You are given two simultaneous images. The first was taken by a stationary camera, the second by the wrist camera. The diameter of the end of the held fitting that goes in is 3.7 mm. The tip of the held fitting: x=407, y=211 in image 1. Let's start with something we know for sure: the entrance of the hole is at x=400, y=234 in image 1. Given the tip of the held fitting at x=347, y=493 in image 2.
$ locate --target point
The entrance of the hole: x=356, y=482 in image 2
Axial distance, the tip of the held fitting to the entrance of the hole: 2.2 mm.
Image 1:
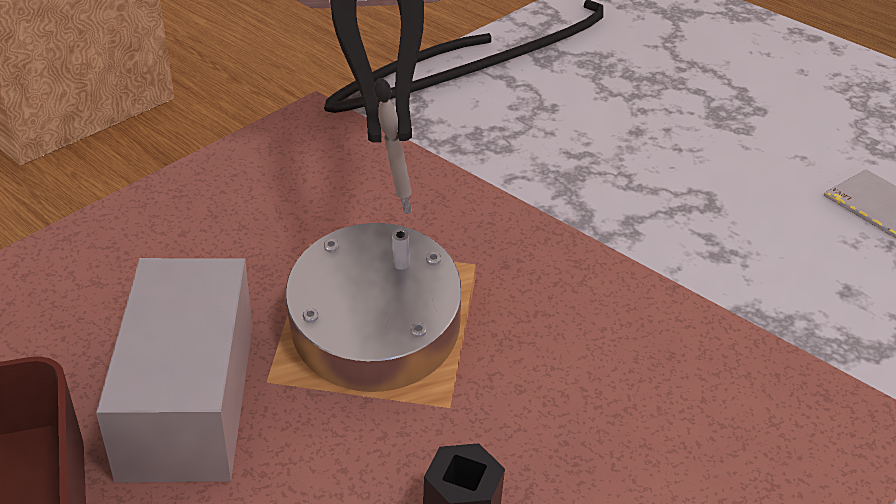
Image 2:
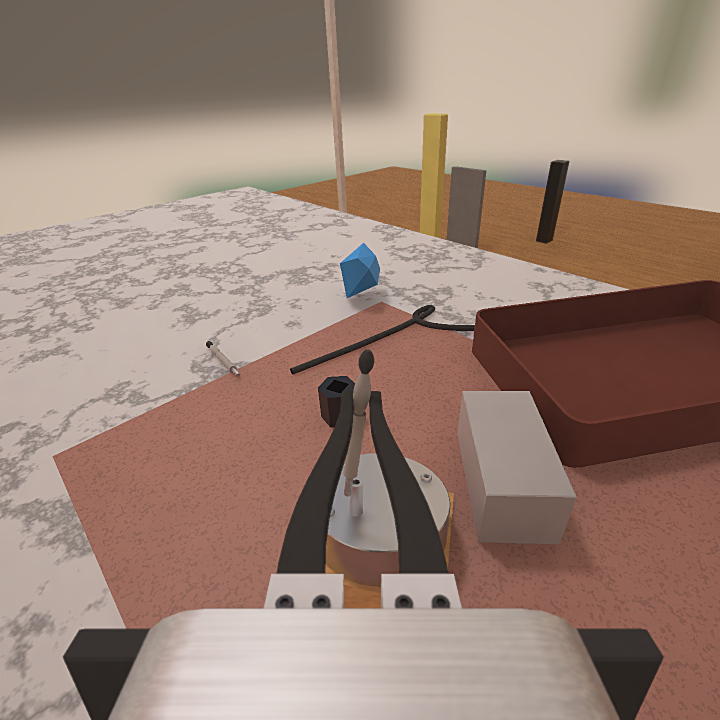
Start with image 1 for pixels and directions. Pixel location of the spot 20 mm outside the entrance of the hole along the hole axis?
x=399, y=202

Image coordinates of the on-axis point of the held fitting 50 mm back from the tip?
x=390, y=128

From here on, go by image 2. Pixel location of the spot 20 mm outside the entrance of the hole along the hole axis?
x=355, y=449

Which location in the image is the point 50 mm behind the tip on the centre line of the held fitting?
x=360, y=403

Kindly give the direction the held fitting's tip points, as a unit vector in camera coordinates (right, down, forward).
[-0.12, 0.91, 0.40]

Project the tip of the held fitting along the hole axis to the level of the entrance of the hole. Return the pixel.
x=347, y=497

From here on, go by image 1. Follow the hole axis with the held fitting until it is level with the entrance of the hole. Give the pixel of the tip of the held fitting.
x=407, y=214

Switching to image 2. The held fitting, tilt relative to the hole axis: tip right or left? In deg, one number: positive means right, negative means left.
-7

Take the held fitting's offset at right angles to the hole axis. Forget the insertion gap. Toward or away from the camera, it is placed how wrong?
Too much toward the camera

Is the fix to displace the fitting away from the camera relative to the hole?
Yes

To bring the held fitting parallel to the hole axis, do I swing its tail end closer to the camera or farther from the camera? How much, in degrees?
0°

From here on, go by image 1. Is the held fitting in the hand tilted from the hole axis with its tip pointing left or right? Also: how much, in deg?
Right, 7°
